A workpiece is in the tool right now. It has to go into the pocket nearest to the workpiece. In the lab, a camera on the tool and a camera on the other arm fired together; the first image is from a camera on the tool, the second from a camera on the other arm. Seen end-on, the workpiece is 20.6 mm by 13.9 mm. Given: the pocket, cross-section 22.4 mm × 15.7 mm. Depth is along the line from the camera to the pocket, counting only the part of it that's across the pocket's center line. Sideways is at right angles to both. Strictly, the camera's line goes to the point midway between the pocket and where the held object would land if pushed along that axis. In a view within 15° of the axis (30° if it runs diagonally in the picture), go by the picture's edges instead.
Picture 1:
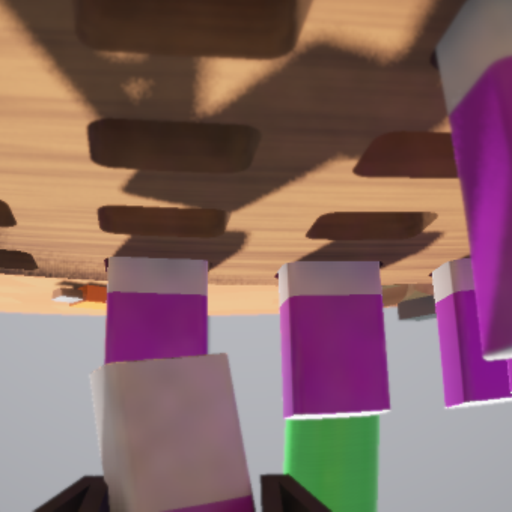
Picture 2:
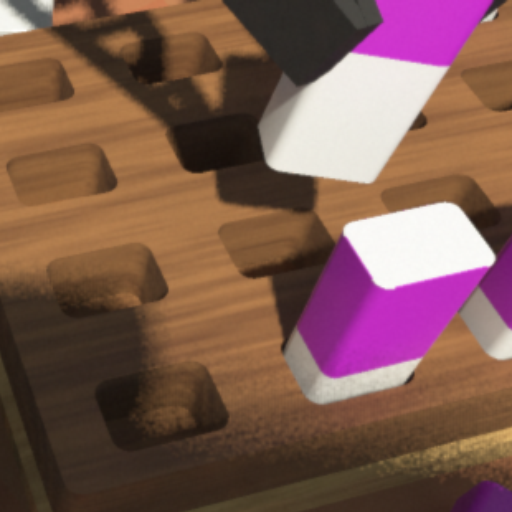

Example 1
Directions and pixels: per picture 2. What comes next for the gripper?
Tilt the workpiece's back end 7° to the left and 6° toward the viewer, pivoting on its tip. Turn it 17° anticlockwise, as seen from its back end. Move the workpiece 0.8 mm away from the viewer. Then slide it straight in.
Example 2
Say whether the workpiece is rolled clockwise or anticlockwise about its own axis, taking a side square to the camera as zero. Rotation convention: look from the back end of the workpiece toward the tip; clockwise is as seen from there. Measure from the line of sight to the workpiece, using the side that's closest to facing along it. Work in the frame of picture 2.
Anticlockwise
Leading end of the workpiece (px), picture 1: [157, 364]
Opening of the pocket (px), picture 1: [163, 222]
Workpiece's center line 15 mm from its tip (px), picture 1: [171, 453]
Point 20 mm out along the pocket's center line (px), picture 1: [160, 336]
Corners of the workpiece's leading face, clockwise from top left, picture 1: [86, 375], [107, 362], [232, 351], [200, 365]
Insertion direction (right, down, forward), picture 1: [-0.01, -0.86, 0.51]
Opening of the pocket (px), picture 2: [278, 242]
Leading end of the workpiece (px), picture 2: [315, 151]
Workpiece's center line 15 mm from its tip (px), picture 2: [356, 79]
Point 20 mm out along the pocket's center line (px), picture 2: [308, 168]
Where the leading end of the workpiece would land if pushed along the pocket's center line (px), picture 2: [278, 244]
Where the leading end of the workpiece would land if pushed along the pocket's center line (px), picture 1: [160, 223]
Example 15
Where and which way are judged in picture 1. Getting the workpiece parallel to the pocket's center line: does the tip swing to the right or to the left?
Right
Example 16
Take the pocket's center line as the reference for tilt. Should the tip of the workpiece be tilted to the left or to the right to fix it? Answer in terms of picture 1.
The tip should be tilted to the right.
